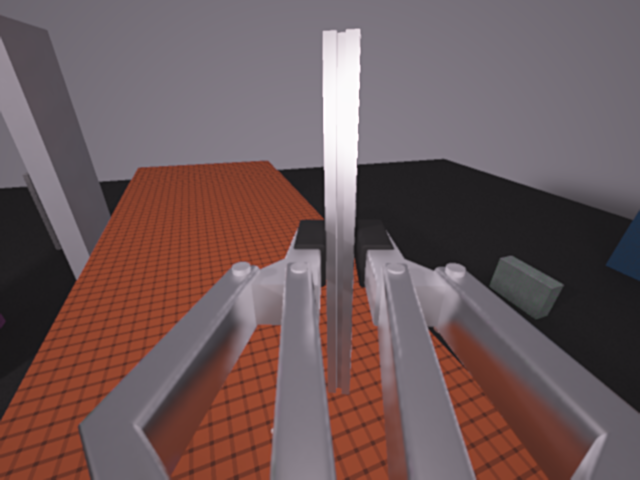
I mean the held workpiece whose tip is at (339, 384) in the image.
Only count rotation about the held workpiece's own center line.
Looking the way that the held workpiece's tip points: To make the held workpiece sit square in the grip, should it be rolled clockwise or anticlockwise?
anticlockwise
